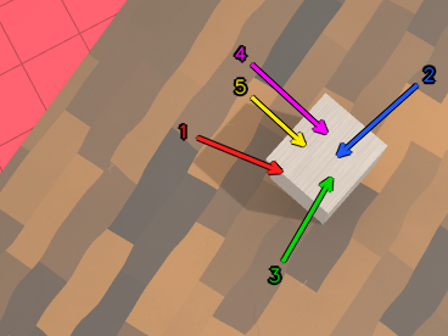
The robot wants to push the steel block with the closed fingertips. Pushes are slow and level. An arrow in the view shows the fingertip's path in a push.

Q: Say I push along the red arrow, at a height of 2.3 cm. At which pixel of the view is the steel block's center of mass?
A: (324, 163)

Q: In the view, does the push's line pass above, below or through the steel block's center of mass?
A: Below it

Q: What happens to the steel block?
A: It slides, and turns counterclockwise by about 20° (seen from above).
